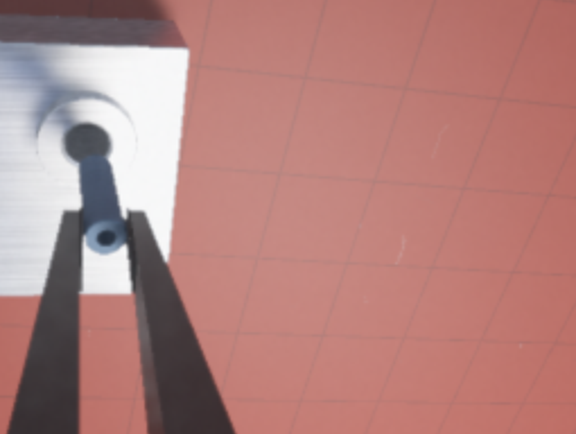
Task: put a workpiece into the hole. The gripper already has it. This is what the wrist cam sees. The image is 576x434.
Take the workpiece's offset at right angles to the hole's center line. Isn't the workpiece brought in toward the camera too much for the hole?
No
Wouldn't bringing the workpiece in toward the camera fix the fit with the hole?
Yes
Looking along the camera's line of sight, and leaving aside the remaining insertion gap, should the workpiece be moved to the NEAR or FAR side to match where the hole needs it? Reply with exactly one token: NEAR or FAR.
NEAR
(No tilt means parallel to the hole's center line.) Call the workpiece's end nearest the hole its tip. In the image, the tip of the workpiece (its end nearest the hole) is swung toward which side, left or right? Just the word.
left
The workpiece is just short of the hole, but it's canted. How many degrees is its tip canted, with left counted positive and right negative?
+2°
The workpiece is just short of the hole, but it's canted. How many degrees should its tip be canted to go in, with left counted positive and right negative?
-2°
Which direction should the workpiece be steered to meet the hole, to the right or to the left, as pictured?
It should be steered to the left.
